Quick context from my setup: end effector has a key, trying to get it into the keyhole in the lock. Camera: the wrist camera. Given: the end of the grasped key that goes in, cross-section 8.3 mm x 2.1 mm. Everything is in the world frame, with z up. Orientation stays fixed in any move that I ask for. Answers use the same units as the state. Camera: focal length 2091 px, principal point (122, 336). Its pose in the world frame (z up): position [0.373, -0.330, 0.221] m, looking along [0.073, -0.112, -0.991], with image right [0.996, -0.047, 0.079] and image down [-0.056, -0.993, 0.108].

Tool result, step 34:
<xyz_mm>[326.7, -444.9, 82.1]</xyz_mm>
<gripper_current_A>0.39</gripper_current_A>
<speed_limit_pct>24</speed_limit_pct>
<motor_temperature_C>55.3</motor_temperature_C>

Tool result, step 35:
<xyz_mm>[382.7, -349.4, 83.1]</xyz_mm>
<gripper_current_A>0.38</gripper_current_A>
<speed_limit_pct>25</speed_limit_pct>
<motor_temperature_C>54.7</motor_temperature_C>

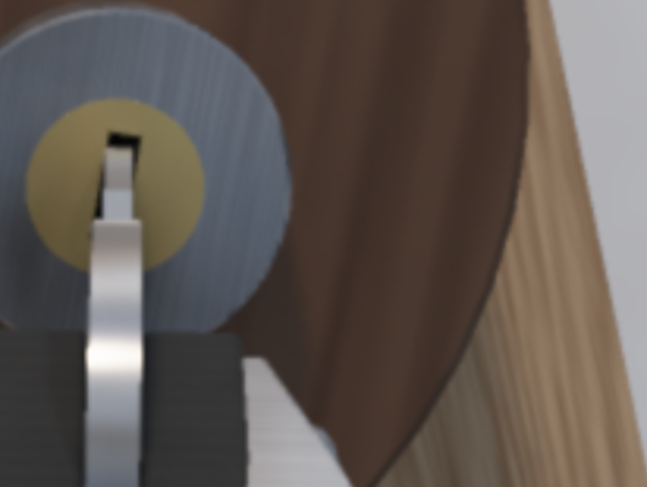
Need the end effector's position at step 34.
[326.7, -444.9, 82.1]
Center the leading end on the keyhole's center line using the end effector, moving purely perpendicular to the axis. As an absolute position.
[382.4, -351.6, 82.9]
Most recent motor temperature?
54.7 C
